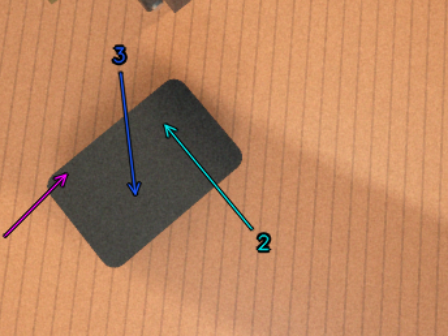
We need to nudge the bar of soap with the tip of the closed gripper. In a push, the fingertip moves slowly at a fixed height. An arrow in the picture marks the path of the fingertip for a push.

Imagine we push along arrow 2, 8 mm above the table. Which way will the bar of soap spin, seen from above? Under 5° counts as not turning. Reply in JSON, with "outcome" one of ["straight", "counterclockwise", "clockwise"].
{"outcome": "counterclockwise"}
